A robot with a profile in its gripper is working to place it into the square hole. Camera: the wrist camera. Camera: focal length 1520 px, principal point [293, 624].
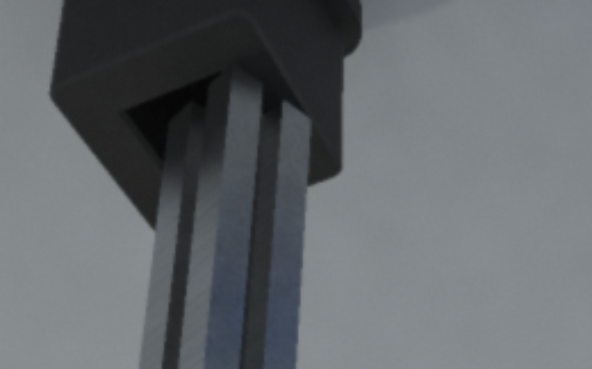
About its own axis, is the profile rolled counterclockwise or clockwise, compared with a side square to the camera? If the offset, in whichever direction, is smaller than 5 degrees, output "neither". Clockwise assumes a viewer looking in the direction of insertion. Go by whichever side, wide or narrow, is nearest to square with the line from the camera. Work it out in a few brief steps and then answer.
Across its leading end, its midline runs from [200, 92] to [278, 147]
Square to the camera, that would run from [189, 114] to [290, 126]
So it's rolled about 36° clockwise
Answer: clockwise
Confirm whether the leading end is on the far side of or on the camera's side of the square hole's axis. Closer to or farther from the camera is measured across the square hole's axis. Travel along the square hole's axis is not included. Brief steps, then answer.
Leading end at [240, 120], square hole at [199, 134]
Gap along the axis ≈ 0.4 mm
Pushed straight in, it lands at [240, 118]
Its miss has a component of 20.1 px towards the camera
Scale that way ≈ 7.89 px/mm
Offset = 20.1 / 7.89 = 2.5 mm
Answer: camera's side
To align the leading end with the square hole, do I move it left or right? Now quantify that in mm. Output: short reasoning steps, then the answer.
Leading end at [240, 120], square hole at [199, 134]
Gap along the axis ≈ 0.4 mm
Pushed straight in, it lands at [240, 118]
Its miss has a component of 39.8 px right
Scale that way ≈ 10.04 px/mm
Offset = 39.8 / 10.04 = 4.0 mm
Answer: left, 4.0 mm
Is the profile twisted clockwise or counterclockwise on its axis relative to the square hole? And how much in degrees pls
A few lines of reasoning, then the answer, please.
Across its leading end, its midline runs from [200, 92] to [278, 147]
Matched to the square hole, that would run from [215, 83] to [263, 155]
So it's rolled about 22° counterclockwise
Answer: counterclockwise, 22 degrees
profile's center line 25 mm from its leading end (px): [222, 315]
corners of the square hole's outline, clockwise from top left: [124, 114], [220, 75], [272, 154], [179, 189]
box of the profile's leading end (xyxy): [169, 62, 311, 174]
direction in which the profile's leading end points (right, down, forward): [0.05, -0.87, 0.49]
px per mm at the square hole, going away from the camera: 7.8
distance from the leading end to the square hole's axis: 4.7 mm
